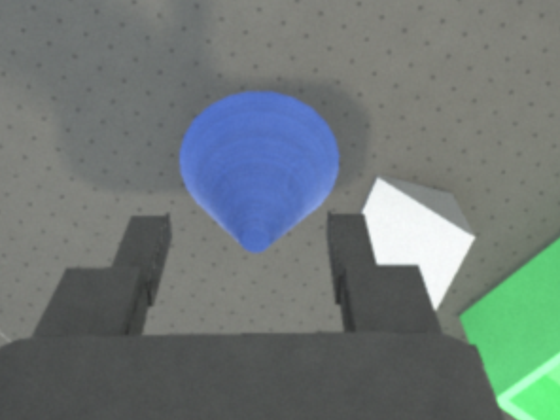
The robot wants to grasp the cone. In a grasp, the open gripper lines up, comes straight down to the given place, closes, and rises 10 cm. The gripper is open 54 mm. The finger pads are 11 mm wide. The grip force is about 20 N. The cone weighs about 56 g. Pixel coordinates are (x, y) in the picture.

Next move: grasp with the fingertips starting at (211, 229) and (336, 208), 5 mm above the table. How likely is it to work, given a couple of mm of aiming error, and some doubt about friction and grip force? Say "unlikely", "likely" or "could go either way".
unlikely
